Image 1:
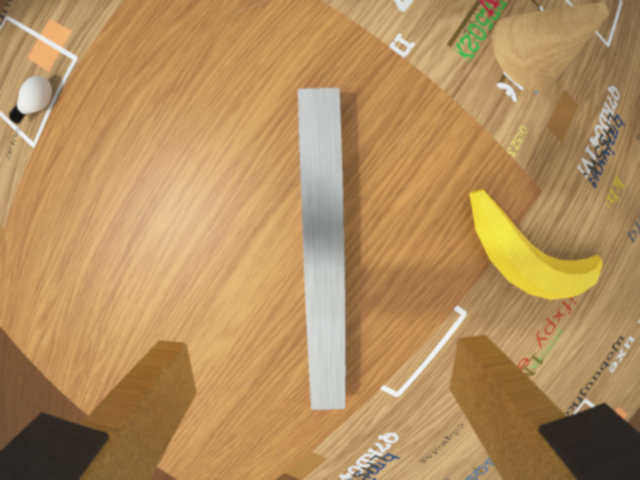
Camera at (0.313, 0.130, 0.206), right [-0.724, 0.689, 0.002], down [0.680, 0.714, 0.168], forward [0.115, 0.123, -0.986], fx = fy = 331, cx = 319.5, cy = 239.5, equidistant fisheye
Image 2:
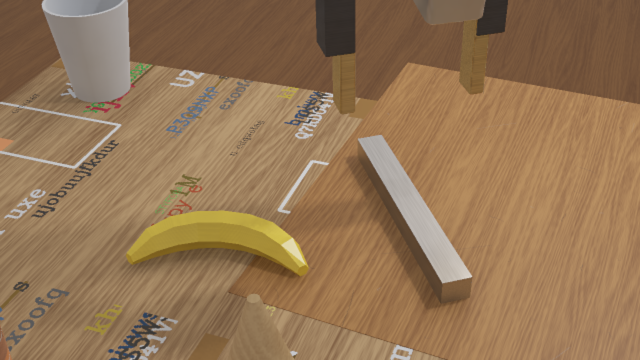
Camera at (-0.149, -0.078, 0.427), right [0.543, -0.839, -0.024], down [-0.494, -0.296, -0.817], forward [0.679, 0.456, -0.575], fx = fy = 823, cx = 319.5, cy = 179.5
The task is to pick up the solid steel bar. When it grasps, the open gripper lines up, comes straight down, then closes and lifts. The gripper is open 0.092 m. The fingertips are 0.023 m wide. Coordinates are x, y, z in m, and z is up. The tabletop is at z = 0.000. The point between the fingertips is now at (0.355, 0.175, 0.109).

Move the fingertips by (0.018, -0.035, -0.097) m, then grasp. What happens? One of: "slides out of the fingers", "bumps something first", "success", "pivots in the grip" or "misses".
bumps something first

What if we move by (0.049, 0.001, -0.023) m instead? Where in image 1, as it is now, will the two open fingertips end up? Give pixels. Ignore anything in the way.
(156, 396) and (347, 406)
